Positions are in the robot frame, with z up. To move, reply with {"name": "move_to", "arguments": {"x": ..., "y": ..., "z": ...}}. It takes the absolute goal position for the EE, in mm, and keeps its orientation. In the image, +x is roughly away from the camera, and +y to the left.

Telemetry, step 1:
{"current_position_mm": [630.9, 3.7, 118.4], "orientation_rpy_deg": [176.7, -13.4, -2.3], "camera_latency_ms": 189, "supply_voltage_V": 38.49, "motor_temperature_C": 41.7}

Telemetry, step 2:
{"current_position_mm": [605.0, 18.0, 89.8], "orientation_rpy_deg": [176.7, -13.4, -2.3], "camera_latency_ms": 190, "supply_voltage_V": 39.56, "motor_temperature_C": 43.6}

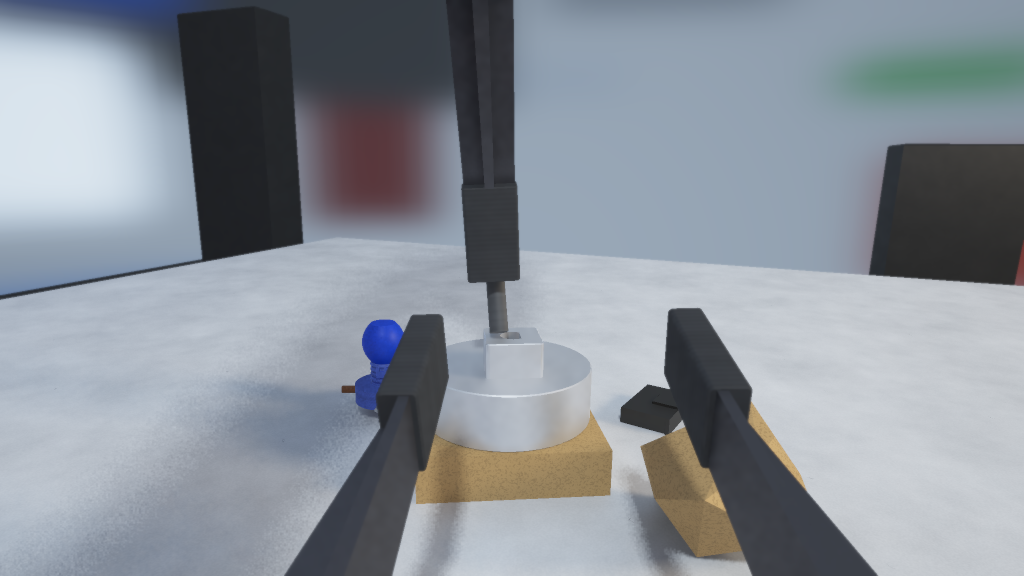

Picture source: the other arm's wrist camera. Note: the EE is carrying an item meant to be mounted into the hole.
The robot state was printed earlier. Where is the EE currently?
[605.0, 18.0, 89.8]
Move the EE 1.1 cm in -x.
{"name": "move_to", "arguments": {"x": 594.0, "y": 18.0, "z": 89.8}}
